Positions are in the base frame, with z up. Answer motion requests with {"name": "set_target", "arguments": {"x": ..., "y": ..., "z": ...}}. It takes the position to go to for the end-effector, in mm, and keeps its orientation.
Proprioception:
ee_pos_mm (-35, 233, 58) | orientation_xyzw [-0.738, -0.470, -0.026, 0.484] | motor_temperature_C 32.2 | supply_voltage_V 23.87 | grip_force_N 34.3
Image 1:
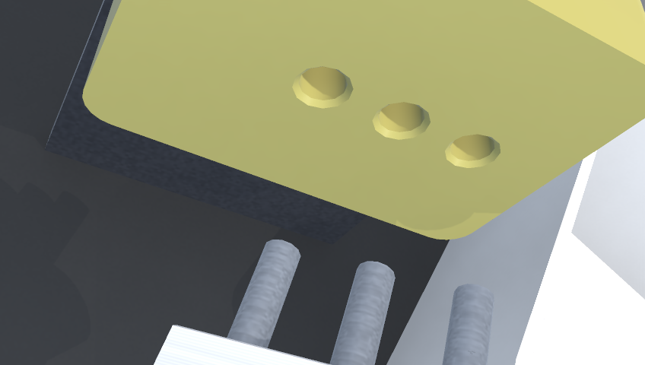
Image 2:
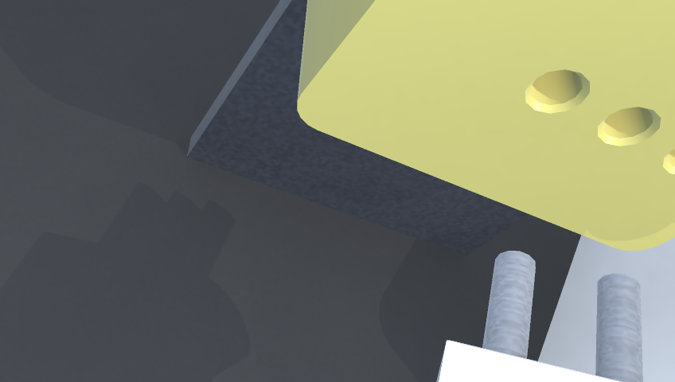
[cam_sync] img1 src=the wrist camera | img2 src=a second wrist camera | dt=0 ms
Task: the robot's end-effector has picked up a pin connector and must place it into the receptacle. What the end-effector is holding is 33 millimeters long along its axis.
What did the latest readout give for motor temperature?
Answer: 32.2 C
